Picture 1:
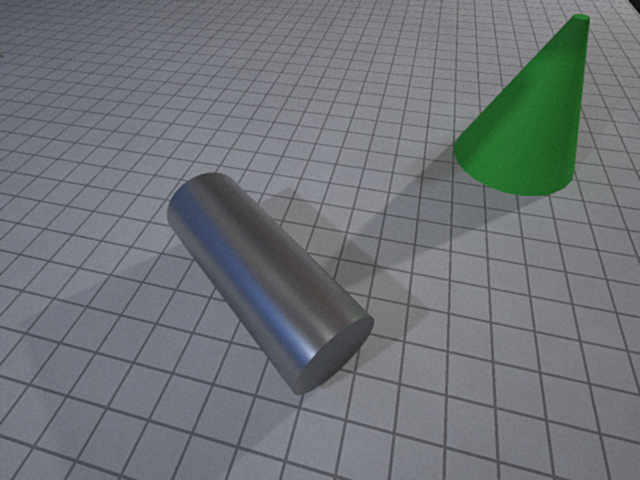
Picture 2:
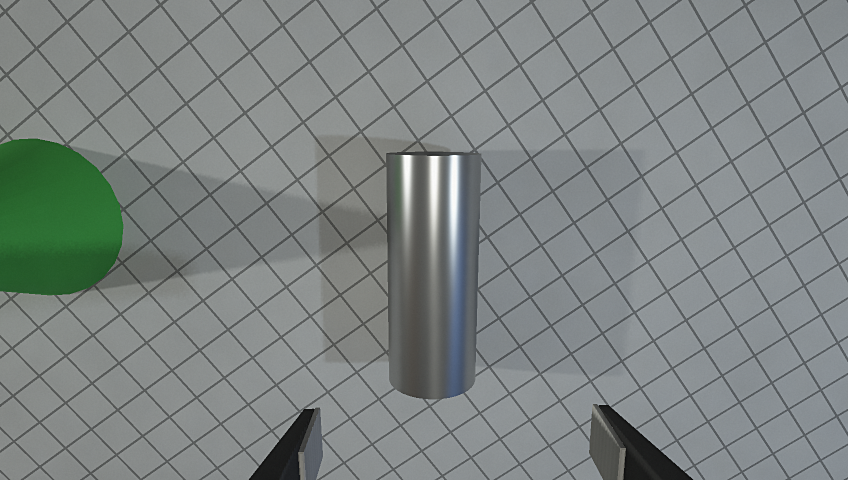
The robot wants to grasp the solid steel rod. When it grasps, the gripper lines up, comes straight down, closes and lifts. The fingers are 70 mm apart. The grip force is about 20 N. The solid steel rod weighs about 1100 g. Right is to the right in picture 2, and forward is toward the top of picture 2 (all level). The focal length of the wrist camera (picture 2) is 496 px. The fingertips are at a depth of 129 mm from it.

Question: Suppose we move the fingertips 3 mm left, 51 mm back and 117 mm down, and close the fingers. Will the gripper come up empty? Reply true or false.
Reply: true

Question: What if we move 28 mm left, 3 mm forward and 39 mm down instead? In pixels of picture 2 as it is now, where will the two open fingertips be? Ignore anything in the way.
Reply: (261, 356) and (469, 354)

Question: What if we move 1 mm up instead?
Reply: (321, 433) and (591, 429)

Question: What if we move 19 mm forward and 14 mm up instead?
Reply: (305, 395) and (617, 391)

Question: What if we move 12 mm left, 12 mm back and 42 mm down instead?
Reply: (312, 393) and (513, 390)

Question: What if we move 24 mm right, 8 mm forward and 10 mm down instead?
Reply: (415, 384) and (666, 381)

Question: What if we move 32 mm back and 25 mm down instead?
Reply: (341, 475) and (557, 472)
